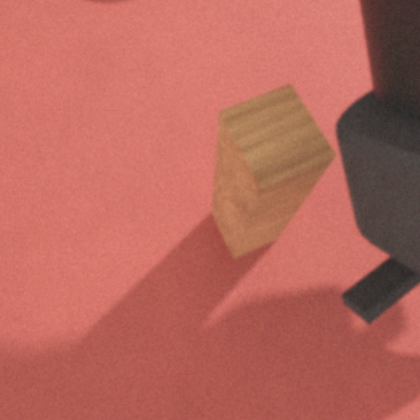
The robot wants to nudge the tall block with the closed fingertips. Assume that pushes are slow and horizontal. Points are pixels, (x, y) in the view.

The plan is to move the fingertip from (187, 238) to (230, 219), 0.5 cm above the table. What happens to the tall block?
It slides, and turns clockwise by about 25° (seen from above).
